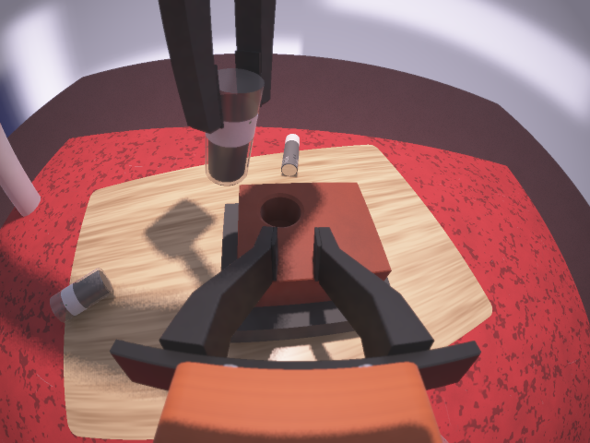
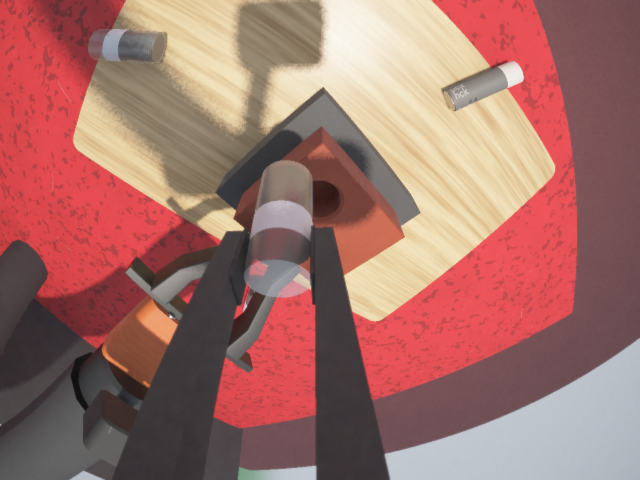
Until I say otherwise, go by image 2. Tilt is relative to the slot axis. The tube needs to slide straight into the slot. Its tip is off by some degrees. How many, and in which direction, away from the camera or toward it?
12 degrees, toward the camera.
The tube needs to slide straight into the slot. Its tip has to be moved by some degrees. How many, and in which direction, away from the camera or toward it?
12 degrees, away from the camera.
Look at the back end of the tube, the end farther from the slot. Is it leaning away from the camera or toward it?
Away
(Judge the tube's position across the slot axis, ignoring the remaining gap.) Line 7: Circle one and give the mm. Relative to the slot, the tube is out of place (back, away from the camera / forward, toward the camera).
Forward, toward the camera, 26.9 mm
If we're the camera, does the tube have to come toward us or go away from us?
away from us
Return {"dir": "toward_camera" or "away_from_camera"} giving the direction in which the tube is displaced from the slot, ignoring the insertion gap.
{"dir": "toward_camera"}
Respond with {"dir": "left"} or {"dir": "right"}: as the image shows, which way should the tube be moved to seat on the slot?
{"dir": "right"}
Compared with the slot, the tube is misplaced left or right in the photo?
Left
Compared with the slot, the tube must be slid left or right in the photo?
Right
